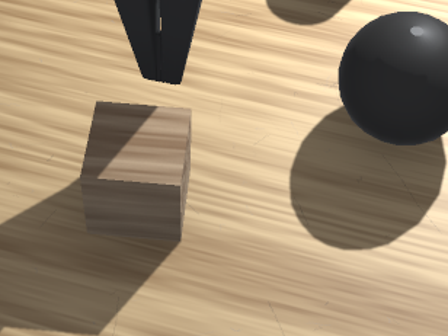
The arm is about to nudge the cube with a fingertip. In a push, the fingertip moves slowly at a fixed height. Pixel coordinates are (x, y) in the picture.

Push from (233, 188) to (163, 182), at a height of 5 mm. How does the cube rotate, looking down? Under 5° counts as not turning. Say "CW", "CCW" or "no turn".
CCW
